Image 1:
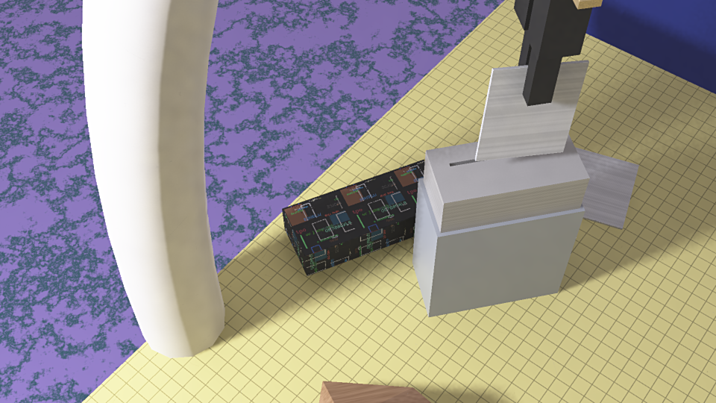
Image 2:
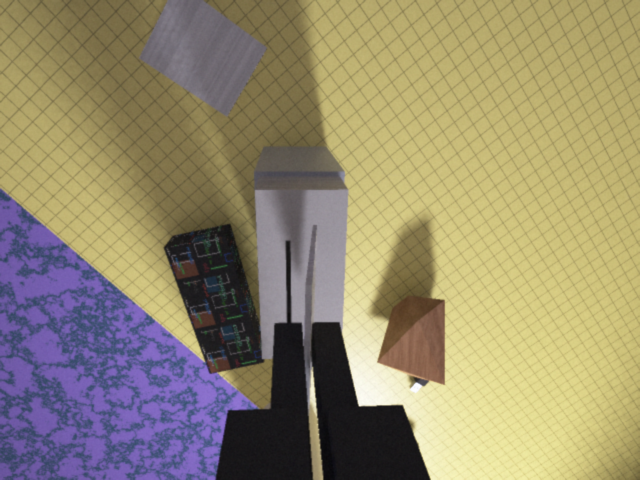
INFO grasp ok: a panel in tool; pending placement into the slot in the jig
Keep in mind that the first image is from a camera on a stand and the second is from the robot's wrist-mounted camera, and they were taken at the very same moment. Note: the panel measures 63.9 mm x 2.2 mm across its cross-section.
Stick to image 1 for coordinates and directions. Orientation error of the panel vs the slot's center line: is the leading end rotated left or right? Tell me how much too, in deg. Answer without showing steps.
Left, 1°
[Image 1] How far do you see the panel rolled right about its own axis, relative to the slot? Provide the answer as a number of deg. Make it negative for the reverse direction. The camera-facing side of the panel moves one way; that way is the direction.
-1
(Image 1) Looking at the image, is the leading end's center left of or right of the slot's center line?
Right
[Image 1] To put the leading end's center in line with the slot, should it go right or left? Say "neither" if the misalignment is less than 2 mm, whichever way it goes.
Left
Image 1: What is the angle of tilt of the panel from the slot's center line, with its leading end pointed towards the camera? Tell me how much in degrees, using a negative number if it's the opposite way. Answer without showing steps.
7
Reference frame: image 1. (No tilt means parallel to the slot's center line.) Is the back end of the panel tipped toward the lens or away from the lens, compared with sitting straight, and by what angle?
Away from the lens, 7°
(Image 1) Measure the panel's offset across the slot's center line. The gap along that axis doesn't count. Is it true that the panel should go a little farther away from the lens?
Yes
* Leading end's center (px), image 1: (519, 155)
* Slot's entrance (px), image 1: (493, 157)
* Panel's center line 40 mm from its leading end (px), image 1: (529, 112)
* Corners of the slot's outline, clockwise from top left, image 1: (449, 163), (535, 148), (536, 151), (450, 166)
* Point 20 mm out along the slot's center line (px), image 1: (496, 139)
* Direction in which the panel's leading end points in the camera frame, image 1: [-0.04, 0.69, 0.72]
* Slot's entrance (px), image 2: (288, 292)
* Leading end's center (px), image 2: (313, 282)
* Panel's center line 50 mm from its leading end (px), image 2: (309, 328)
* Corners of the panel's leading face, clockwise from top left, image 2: (312, 225), (317, 226), (313, 334), (309, 334)
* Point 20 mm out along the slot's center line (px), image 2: (289, 310)
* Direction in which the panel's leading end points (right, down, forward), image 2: [0.01, -0.28, 0.96]
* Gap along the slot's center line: 0.014 m
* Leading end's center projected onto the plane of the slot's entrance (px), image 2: (311, 271)
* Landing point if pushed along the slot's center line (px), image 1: (516, 168)
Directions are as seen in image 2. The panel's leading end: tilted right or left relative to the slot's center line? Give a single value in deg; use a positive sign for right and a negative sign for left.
5
